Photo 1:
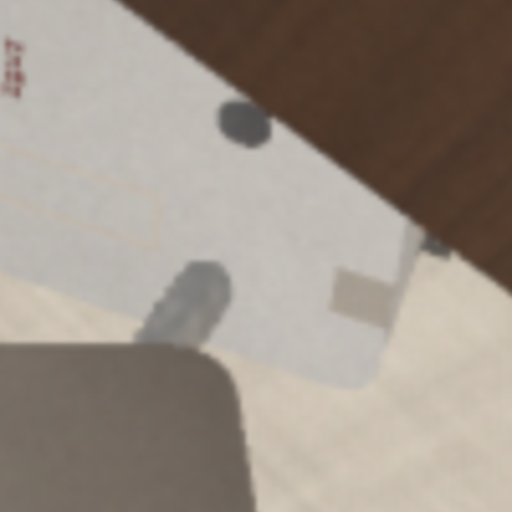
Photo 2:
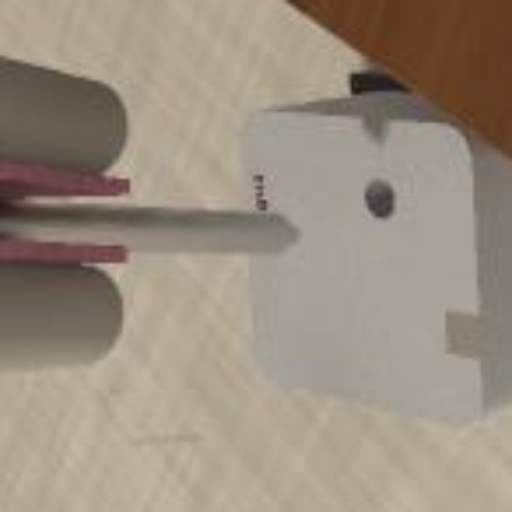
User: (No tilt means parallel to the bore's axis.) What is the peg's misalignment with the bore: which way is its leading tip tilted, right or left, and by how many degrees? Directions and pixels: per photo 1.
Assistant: Right, 6 degrees
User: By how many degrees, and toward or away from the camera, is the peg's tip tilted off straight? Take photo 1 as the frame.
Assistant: 12 degrees, away from the camera.
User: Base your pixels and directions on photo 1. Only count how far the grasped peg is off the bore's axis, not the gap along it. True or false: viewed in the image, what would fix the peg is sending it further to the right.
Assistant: False
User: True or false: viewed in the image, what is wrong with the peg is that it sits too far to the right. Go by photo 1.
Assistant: True
